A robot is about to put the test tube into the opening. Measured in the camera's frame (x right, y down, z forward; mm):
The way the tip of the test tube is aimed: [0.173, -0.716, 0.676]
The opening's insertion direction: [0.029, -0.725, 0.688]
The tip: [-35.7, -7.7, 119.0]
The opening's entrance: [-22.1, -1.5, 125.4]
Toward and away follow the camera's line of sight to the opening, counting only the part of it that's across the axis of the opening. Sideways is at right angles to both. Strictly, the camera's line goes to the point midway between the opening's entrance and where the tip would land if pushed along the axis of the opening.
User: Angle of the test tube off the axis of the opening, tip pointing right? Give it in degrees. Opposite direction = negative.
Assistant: 8
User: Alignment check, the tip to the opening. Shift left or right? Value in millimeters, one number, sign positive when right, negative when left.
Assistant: 15.9
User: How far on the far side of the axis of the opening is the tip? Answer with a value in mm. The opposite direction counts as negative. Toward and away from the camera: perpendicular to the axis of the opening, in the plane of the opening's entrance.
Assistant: -3.7
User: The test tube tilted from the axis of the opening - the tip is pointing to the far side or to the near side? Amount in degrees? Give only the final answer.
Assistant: 3° to the near side
